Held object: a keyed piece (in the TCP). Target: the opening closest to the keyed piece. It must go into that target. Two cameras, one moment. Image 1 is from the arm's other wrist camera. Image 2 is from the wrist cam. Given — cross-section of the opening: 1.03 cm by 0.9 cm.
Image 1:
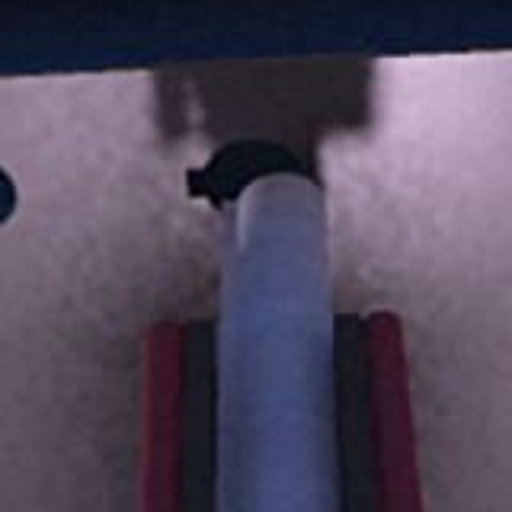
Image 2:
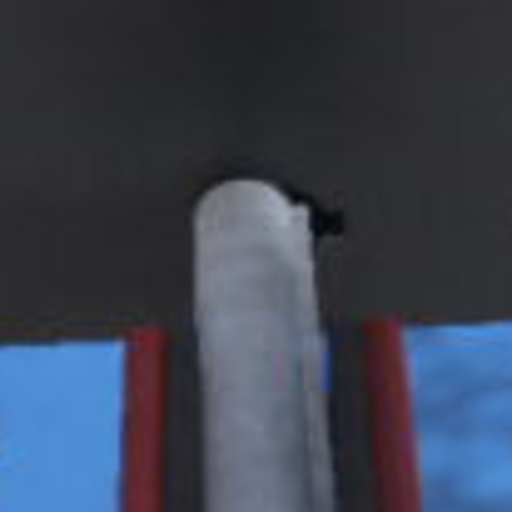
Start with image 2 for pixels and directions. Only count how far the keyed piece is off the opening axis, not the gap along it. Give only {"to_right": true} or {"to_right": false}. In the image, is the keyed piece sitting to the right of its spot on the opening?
{"to_right": false}

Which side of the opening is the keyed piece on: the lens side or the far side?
the lens side

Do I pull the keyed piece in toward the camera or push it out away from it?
Push it out away from the camera, 2.4 mm.

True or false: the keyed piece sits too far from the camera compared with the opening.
False
